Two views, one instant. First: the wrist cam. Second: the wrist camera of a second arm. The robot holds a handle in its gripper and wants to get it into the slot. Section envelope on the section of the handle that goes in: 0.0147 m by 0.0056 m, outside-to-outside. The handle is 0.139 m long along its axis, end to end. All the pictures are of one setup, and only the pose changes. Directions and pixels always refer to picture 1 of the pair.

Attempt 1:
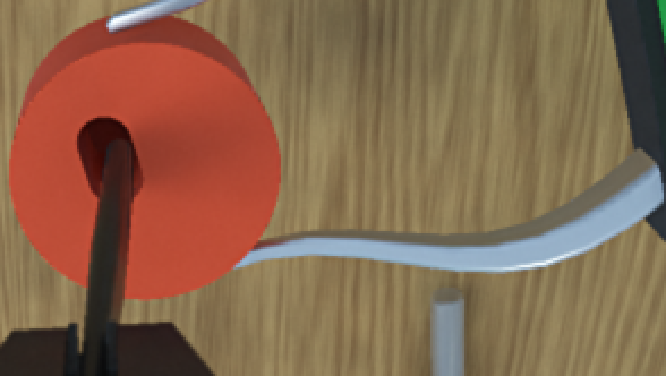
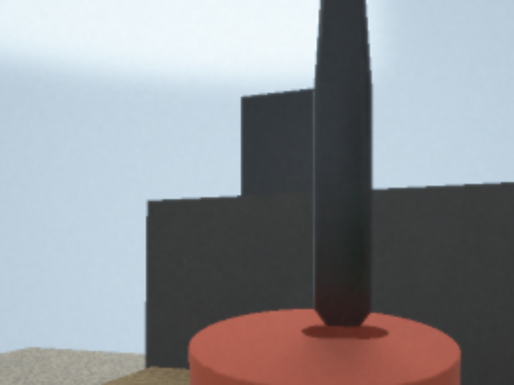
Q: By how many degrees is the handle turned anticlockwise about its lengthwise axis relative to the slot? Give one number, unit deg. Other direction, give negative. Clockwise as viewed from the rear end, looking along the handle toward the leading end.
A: -14
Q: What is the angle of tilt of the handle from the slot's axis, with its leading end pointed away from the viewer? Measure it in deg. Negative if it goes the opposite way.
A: -1
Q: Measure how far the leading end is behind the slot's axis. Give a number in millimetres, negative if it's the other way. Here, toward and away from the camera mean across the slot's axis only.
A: 0.1
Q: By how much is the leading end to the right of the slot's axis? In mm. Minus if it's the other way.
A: 2.5
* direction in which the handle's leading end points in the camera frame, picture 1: [0.03, -0.35, 0.94]

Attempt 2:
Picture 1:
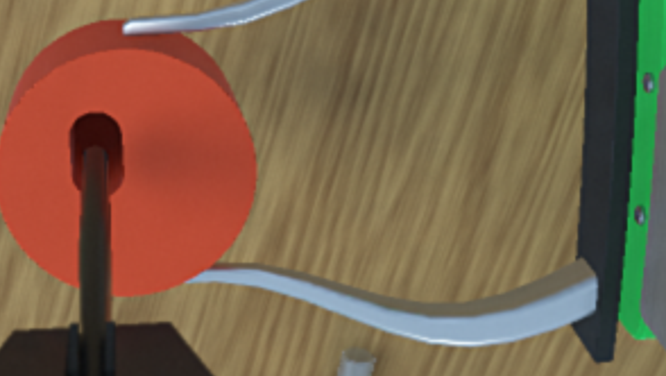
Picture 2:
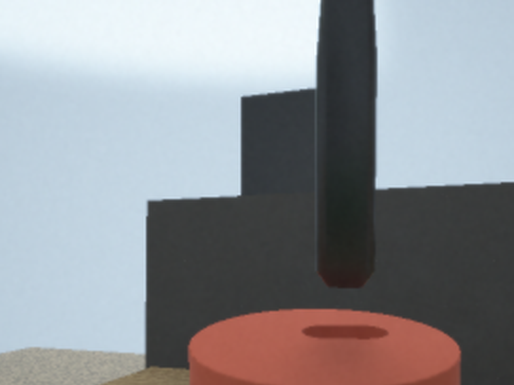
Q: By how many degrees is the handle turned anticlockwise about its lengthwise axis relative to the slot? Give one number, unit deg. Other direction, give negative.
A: 0
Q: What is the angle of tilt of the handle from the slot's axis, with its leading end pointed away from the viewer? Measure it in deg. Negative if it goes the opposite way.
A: 0
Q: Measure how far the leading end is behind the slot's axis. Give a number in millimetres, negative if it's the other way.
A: 0.0
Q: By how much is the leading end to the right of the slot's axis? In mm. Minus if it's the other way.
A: 0.0
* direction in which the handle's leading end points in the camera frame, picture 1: [-0.03, -0.33, 0.94]
